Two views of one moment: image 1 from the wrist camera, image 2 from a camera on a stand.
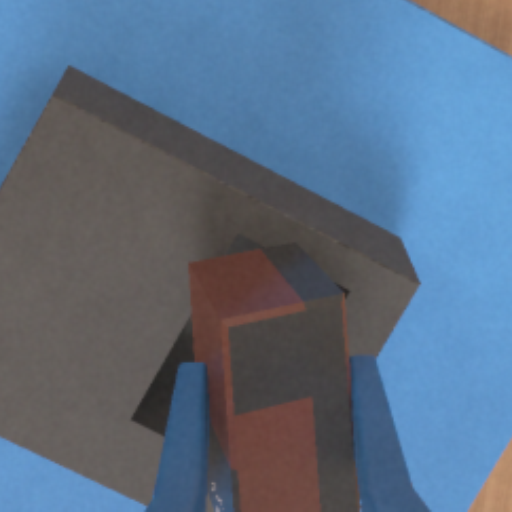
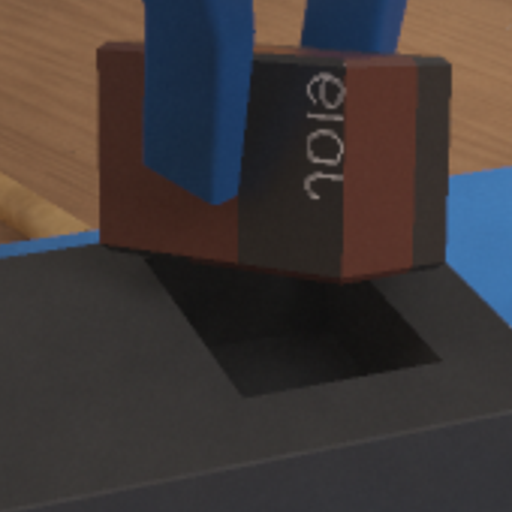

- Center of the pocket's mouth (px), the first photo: (240, 355)
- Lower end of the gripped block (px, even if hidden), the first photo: (248, 355)
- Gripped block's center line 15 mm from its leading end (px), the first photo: (278, 404)
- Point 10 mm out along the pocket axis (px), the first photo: (242, 397)
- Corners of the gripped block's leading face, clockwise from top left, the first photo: (192, 265), (289, 246), (303, 442), (205, 469)
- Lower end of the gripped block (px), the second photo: (271, 259)
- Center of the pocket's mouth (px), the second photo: (286, 307)
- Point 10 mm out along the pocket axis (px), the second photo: (282, 221)
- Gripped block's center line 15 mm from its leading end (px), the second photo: (272, 118)
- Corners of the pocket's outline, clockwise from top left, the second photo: (143, 258), (323, 229), (443, 361), (243, 398)
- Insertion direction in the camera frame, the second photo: [-0.01, 0.84, 0.54]
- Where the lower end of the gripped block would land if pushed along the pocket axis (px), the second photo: (273, 296)
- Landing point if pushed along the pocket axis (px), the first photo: (247, 338)

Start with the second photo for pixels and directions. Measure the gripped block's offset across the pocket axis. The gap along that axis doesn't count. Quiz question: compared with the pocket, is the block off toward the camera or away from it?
Away from it

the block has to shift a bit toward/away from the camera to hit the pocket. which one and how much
toward, 3.0 mm

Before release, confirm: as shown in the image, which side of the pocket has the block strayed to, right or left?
Left

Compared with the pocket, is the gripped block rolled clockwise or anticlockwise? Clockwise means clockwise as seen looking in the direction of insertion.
Anticlockwise

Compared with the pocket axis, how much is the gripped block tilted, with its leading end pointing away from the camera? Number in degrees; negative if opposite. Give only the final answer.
-16

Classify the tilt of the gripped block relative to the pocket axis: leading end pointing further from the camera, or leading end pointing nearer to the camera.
Nearer

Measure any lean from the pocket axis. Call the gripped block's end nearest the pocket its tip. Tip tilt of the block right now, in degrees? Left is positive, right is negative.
+3°

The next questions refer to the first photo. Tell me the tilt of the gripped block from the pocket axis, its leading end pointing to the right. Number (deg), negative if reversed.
-14

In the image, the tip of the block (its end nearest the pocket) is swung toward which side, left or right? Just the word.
left
